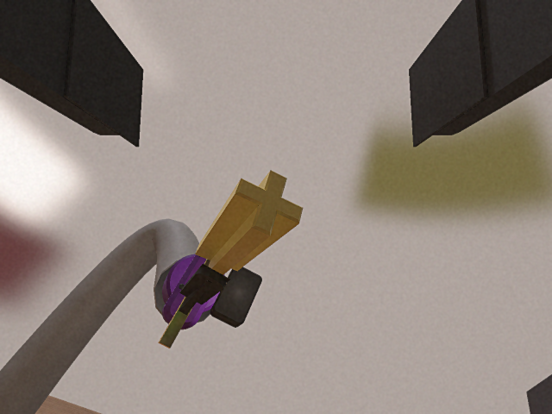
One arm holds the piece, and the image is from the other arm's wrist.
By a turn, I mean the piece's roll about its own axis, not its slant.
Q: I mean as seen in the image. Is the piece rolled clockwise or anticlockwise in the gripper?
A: Anticlockwise

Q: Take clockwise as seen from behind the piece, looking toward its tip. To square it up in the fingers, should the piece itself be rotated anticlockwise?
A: Yes
